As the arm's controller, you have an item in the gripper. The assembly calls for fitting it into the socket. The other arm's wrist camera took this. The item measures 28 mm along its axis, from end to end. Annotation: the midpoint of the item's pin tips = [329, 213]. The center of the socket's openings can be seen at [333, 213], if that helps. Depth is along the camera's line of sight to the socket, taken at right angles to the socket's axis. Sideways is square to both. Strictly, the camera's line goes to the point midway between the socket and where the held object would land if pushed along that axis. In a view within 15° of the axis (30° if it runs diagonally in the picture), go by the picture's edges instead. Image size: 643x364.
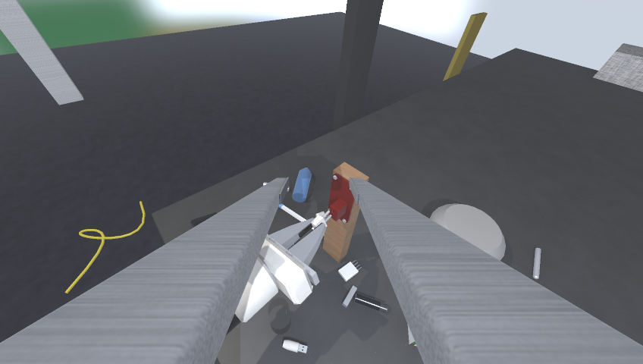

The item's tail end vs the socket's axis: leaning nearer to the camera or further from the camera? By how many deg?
Further, 9°
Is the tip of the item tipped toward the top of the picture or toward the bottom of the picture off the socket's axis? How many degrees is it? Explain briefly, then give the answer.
Tip at [329, 213]
20 mm back along its center line: [319, 223]
If it were straight, that would be at [319, 222]
The difference has a component of 1.2 px toward the bottom of the picture
At about 0.8 px/mm, that's 1.2 / 0.8 = 1.5 mm
Its tail end leans asin(1.5 / 20) = 4° that way, so its tip points toward the top of the picture
So: Up, 4°
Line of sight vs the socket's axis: 60°
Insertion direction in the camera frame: [0.68, -0.49, 0.54]
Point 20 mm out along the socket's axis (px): [322, 222]
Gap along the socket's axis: 2.2 mm
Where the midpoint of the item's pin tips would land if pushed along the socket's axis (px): [331, 212]
